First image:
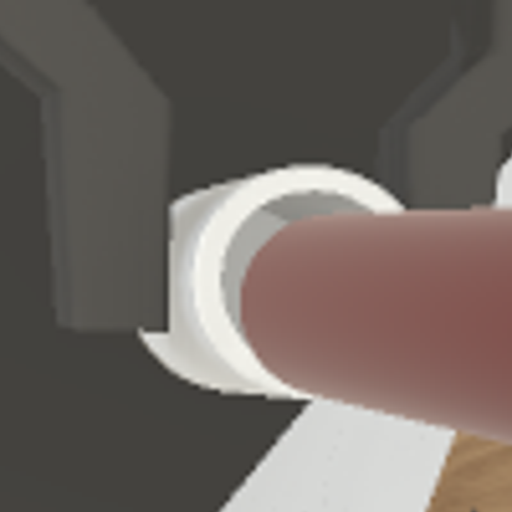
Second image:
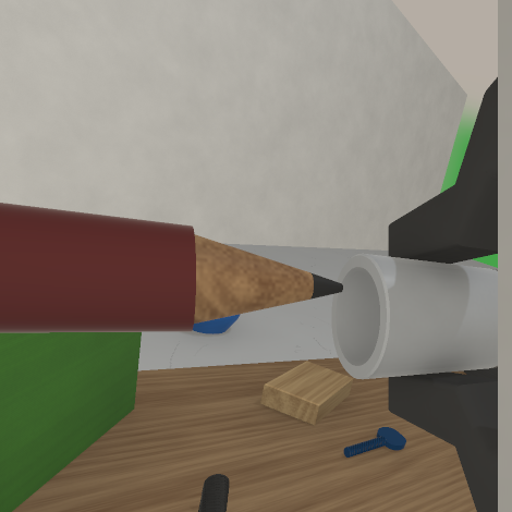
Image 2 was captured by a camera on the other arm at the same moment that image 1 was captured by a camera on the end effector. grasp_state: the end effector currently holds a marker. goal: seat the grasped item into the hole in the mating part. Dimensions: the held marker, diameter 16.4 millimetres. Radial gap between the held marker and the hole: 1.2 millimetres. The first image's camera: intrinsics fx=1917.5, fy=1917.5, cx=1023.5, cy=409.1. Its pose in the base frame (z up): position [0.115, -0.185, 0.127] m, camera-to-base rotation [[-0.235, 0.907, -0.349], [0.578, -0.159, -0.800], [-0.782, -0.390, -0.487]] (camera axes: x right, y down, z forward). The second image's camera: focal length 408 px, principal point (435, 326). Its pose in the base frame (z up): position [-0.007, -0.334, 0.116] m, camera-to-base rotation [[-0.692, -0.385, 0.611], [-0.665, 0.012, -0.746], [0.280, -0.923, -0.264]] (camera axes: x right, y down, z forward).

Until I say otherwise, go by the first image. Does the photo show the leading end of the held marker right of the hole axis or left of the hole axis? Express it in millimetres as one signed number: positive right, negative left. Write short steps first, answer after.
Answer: Leading end at (267, 299), hole at (318, 283)
Gap along the axis ≈ 2.1 mm
Pushed straight in, it lands at (261, 299)
Its miss has a component of 56.9 px left
Scale that way ≈ 10.25 px/mm
Offset = 56.9 / 10.25 = 5.6 mm
So: -5.6
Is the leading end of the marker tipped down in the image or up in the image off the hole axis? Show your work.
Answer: Leading end at (267, 299)
50 mm back along its center line: (426, 315)
If it were straight, that would be at (427, 290)
The difference has a component of 25.3 px down in the image
At about 12.79 px/mm, that's 25.3 / 12.79 = 2.0 mm
Its rear end leans asin(2.0 / 50) = 2° that way, so its leading end points up in the image
So: Up
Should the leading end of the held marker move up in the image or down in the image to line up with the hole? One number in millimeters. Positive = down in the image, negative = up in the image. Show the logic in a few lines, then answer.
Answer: Leading end at (267, 299), hole at (318, 283)
Gap along the axis ≈ 2.1 mm
Pushed straight in, it lands at (261, 299)
Its miss has a component of 16.7 px down in the image
Scale that way ≈ 9.89 px/mm
Offset = 16.7 / 9.89 = 1.7 mm
So: -1.7
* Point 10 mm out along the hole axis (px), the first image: (346, 281)
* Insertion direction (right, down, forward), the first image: [-0.57, -0.03, 0.82]
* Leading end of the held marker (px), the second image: (341, 287)
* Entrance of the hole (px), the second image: (355, 316)
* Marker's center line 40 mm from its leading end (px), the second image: (60, 271)
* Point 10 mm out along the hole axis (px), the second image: (303, 315)
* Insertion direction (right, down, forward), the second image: [0.80, 0.00, 0.60]
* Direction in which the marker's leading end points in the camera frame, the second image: [0.82, 0.00, 0.57]
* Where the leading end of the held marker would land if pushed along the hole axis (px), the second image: (351, 288)
